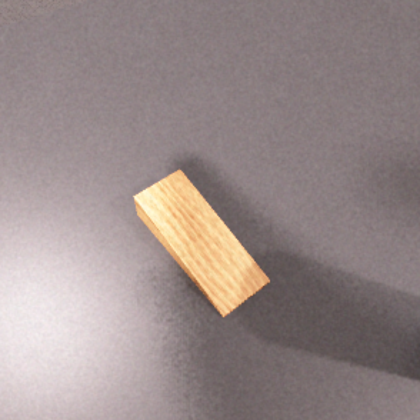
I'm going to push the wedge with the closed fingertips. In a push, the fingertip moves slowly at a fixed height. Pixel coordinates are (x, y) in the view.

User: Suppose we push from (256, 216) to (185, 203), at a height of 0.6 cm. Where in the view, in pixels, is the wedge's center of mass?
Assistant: (188, 228)

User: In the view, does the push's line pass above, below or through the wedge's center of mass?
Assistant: Above it

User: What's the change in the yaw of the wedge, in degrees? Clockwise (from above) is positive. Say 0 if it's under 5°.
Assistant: -20
